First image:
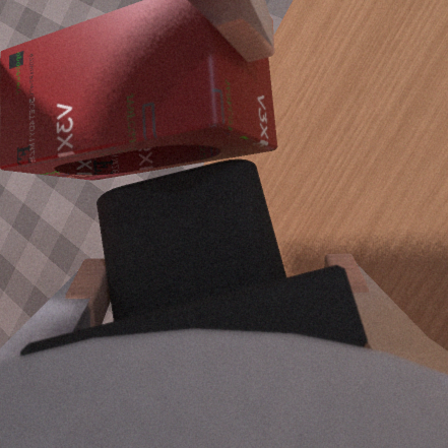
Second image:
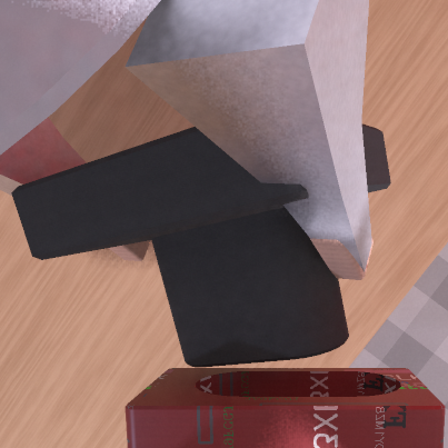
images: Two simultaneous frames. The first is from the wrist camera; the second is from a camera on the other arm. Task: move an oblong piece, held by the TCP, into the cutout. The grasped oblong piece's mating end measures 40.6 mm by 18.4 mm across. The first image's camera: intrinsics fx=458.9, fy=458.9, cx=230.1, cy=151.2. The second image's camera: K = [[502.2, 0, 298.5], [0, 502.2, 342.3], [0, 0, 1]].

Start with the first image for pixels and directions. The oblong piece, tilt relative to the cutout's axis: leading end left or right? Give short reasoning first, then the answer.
Leading end at (177, 182)
30 mm back along its center line: (202, 305)
If it were straight, that would be at (184, 307)
The difference has a component of 16.9 px right
At about 4.3 px/mm, that's 16.9 / 4.3 = 3.9 mm
Its back end leans asin(3.9 / 30) = 7° that way, so its leading end points left
=> Left

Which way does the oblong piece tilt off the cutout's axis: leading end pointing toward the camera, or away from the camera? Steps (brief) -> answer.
If it were straight, the oblong piece would be seen about 83° from end-on
It's seen about 73° from end-on
Its back end leans 83 - 73 = 10° toward the camera, so its leading end points away from the camera
=> Away

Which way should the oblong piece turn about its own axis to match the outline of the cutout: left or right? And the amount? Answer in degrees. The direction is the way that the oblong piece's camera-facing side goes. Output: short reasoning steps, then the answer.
Across its leading end, its midline runs from (102, 201) to (251, 164)
Matched to the cutout, that would run from (117, 206) to (244, 156)
So it's rolled about 23° right
=> 23° left

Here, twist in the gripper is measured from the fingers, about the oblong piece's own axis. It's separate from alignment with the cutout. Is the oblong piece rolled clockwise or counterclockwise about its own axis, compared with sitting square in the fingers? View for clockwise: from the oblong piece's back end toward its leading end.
Counterclockwise
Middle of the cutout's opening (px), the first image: (135, 161)
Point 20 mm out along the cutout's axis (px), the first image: (139, 243)
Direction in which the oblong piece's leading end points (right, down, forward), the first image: [-0.23, -0.91, 0.33]
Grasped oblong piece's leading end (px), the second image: (264, 351)
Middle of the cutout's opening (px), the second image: (298, 382)
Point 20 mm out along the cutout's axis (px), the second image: (298, 291)
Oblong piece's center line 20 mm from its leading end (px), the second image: (244, 265)
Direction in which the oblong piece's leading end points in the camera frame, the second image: [0.21, 0.95, 0.23]
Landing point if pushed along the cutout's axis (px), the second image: (264, 375)
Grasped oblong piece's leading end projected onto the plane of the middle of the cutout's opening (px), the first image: (175, 160)

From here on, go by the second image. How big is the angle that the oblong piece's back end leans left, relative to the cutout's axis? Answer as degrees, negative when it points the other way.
12

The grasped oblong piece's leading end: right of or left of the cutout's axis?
Left

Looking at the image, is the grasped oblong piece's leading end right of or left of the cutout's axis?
Left
